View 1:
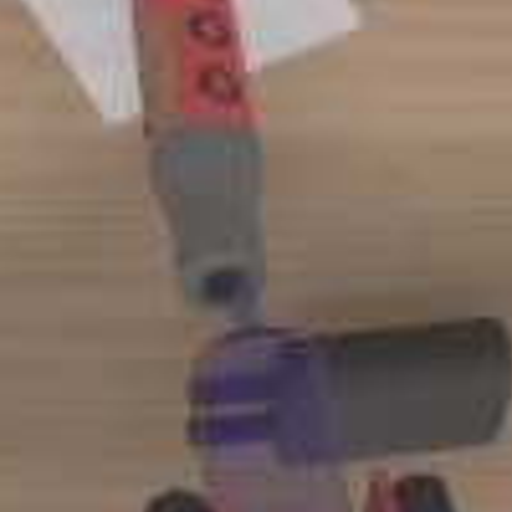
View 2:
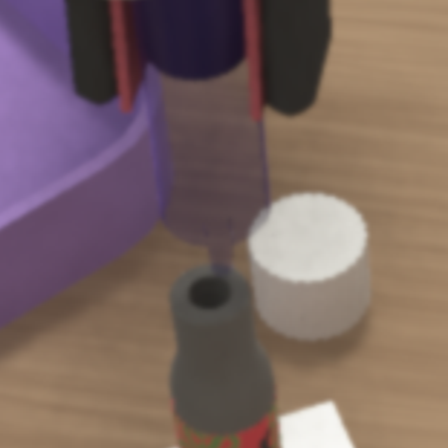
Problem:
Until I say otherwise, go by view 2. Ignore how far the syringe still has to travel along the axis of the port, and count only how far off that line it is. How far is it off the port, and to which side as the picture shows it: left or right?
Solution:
2 mm to the right
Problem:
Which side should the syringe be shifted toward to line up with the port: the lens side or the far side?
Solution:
the lens side
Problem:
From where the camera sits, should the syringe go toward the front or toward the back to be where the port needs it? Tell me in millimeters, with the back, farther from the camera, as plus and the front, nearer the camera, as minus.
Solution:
-2 mm
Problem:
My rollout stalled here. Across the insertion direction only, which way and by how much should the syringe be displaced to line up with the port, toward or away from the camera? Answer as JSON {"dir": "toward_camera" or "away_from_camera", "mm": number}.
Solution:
{"dir": "toward_camera", "mm": 2}
